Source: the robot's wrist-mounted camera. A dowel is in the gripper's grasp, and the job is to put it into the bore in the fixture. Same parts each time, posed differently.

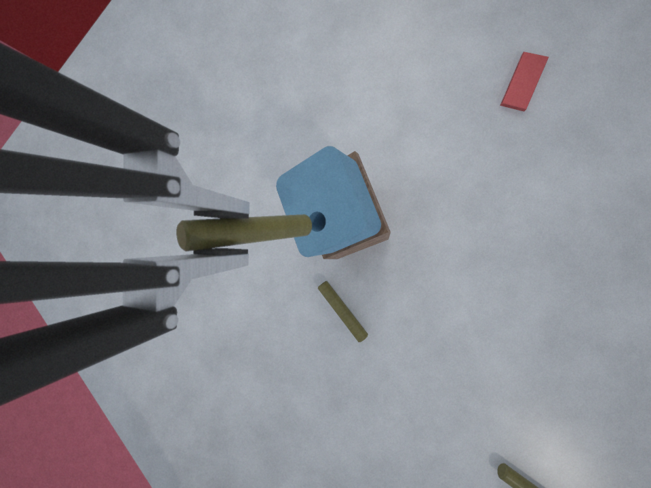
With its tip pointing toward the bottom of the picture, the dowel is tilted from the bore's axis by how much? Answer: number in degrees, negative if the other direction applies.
-5
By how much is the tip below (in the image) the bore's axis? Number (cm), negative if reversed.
0.26
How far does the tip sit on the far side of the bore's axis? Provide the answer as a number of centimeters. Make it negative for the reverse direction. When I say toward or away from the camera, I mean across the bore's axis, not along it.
-0.33
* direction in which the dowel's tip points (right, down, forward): [0.68, -0.12, 0.73]

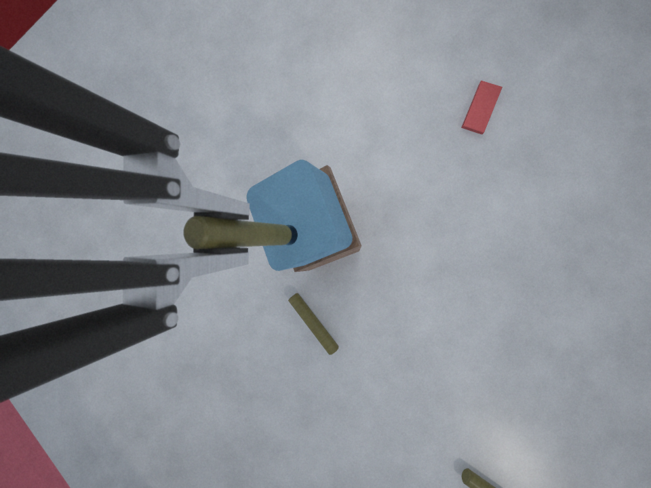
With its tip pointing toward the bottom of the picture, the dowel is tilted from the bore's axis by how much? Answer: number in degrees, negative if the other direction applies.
0
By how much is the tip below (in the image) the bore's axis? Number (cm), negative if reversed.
0.00
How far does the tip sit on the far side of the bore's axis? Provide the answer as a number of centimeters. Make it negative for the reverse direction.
0.00
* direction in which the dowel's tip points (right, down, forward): [0.35, -0.02, 0.94]
